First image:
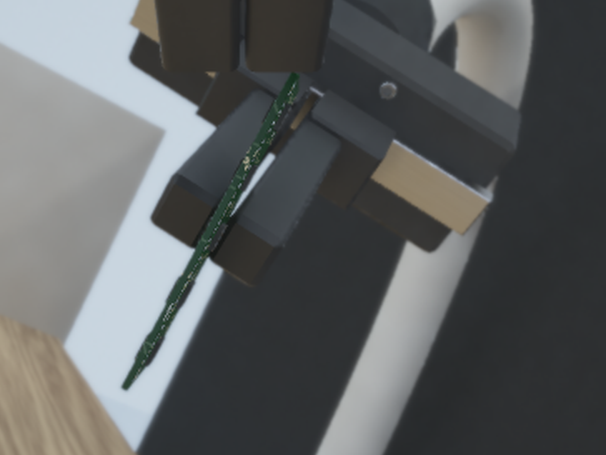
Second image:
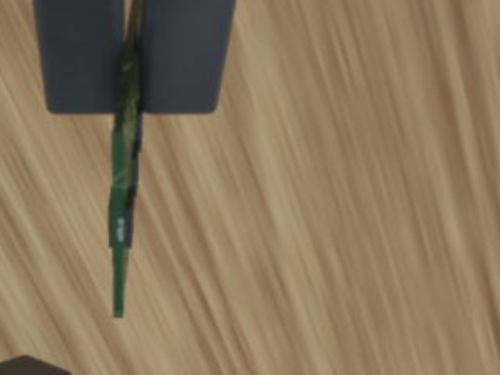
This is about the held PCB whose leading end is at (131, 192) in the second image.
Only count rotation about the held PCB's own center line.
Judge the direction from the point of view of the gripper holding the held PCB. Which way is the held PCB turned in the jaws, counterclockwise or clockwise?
clockwise

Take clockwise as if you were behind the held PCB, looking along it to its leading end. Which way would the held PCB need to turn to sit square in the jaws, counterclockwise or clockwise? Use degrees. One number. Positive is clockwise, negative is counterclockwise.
-4

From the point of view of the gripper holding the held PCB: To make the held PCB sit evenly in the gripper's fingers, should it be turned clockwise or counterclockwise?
counterclockwise
